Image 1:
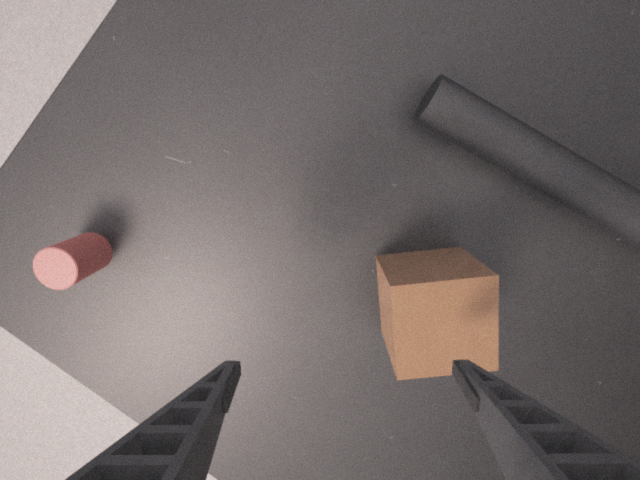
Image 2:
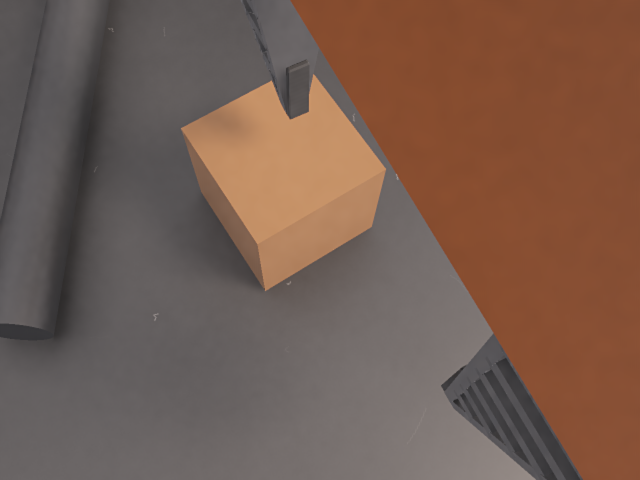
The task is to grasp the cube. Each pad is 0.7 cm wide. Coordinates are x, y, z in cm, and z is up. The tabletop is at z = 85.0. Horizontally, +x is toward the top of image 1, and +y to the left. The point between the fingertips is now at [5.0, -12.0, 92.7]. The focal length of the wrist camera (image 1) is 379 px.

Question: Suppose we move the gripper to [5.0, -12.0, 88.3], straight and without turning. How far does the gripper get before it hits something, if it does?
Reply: About 2.7 cm
